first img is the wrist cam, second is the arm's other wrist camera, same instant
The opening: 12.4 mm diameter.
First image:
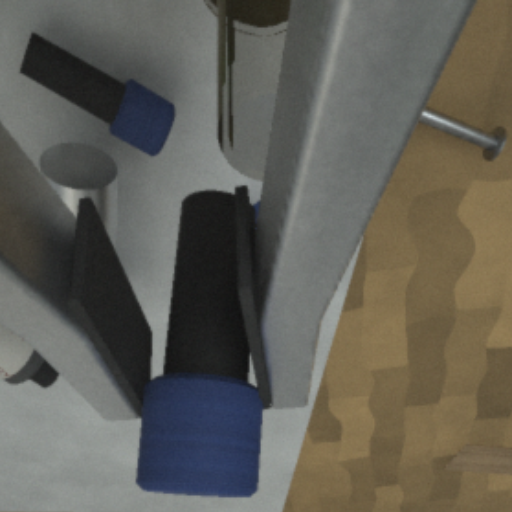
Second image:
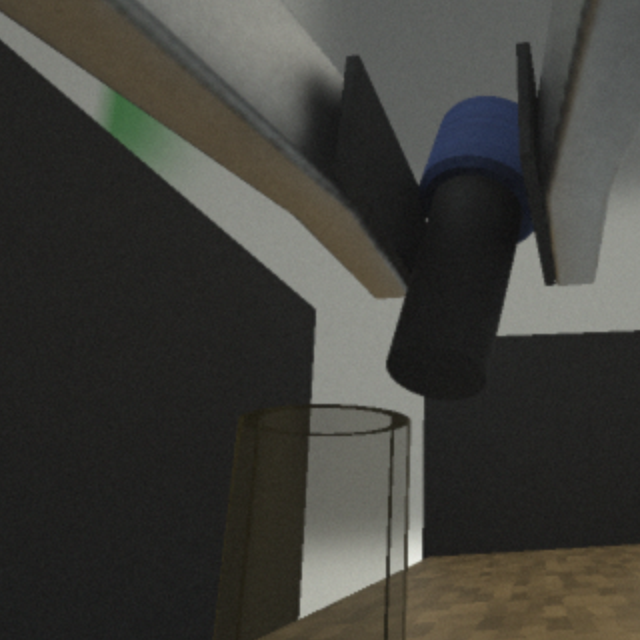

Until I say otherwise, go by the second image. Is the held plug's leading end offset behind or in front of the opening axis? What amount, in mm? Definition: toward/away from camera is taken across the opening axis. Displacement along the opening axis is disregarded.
behind, 4 mm
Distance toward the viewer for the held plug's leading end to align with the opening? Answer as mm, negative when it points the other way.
4
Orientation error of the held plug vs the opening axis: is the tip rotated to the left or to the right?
left
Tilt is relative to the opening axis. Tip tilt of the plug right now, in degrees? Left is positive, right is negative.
+13°
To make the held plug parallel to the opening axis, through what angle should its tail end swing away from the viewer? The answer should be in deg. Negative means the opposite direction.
-17
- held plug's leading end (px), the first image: (219, 210)
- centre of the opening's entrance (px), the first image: (272, 136)
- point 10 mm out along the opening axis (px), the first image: (275, 184)
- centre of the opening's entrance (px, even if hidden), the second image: (328, 421)
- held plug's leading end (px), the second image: (436, 373)
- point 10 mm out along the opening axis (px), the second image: (334, 324)
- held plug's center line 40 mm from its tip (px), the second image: (493, 150)
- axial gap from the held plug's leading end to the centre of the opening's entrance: 6 mm
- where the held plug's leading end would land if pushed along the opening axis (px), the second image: (435, 428)
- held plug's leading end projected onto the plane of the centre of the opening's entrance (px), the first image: (219, 182)
